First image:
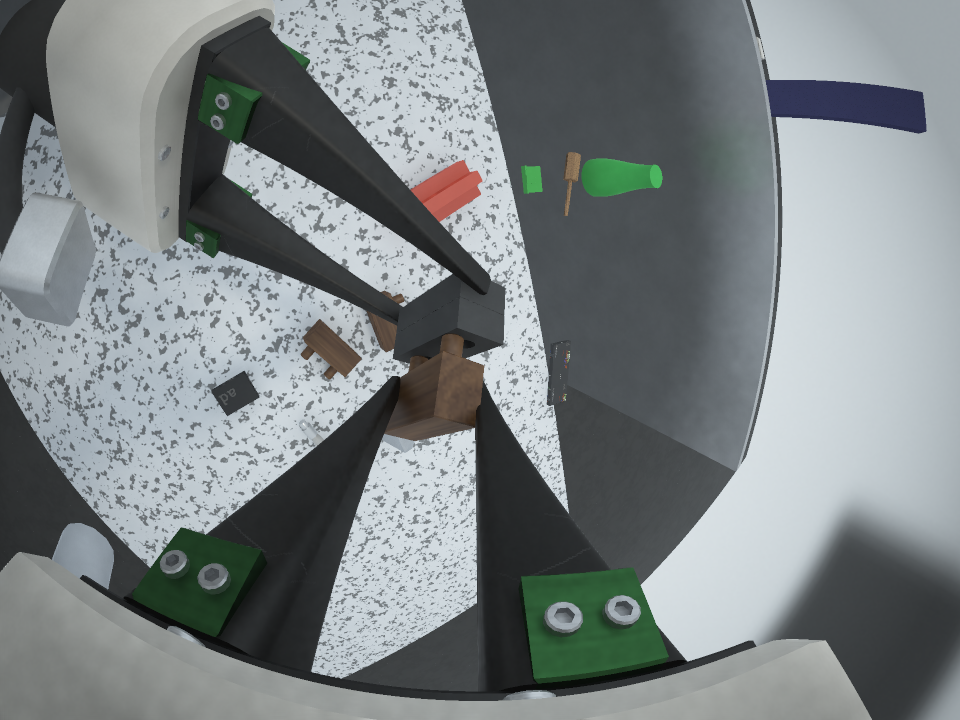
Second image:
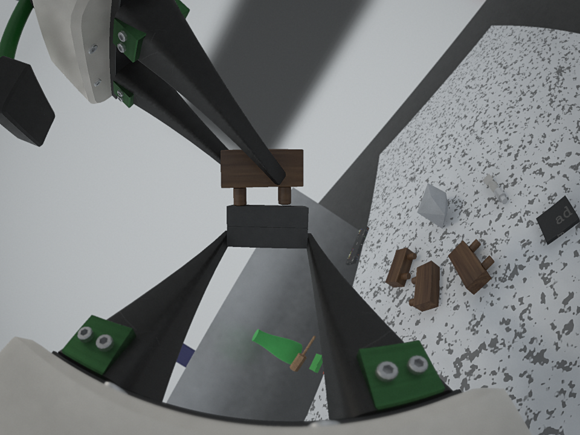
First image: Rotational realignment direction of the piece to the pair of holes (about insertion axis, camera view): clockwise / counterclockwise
clockwise
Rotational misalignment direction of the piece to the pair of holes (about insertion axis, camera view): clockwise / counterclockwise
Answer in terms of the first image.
counterclockwise
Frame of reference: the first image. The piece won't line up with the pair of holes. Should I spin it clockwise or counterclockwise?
Spin it 5° clockwise.
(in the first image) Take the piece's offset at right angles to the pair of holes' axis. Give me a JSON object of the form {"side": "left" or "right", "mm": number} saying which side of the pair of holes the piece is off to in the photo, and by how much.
{"side": "left", "mm": 3}
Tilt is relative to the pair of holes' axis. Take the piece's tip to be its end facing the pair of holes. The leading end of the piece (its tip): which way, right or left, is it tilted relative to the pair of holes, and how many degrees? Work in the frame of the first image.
Right, 3°
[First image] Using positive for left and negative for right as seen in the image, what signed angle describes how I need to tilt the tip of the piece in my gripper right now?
3°
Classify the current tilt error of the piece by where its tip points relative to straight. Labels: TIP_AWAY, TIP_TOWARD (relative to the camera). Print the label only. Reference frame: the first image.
TIP_AWAY
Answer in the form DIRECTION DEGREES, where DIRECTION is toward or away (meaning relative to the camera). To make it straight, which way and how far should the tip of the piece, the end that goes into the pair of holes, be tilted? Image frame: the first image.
toward 4
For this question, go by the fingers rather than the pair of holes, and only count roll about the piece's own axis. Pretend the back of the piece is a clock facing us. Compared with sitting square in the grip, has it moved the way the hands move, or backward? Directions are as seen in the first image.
It has moved the way the hands move, 32°.
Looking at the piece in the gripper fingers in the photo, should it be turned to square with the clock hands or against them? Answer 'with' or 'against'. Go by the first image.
against
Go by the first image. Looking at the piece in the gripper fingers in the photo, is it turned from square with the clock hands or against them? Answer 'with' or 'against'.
with
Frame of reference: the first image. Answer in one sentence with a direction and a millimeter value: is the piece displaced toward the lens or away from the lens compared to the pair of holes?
It is displaced 6 mm toward the lens.
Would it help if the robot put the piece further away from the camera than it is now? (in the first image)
Yes
